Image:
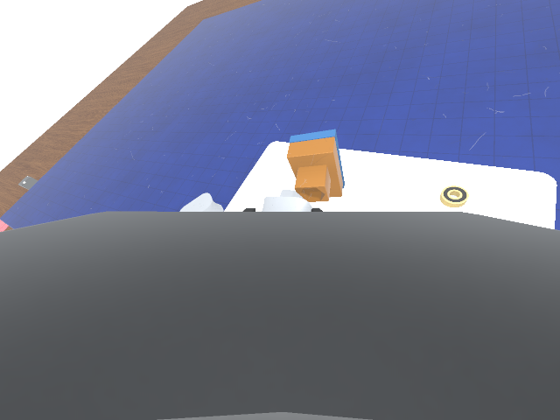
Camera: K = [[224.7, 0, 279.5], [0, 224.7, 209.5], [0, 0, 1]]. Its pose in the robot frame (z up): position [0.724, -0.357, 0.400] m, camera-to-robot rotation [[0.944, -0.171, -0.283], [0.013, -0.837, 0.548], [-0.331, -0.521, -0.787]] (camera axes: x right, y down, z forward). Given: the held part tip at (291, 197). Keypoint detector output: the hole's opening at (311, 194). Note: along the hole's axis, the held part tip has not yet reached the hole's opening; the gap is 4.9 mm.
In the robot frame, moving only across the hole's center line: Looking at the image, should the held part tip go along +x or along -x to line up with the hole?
+x

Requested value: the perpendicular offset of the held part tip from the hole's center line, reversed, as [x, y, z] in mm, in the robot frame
[16.1, -2.9, -4.7]

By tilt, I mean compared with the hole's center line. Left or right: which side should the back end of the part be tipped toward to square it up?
Right

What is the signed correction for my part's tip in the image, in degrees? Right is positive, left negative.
-10°

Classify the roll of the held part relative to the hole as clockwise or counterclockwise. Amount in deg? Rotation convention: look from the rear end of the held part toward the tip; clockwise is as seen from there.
counterclockwise, 3°

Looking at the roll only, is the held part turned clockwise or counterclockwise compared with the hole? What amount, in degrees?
counterclockwise, 3°

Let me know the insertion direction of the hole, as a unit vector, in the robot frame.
[0.18, 0.98, 0.00]
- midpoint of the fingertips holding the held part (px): (282, 217)
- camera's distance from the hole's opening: 19.8 cm
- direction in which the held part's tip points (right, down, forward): [0.35, -0.78, 0.53]
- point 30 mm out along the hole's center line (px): (307, 225)
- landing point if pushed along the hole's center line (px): (292, 192)
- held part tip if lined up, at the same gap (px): (311, 199)
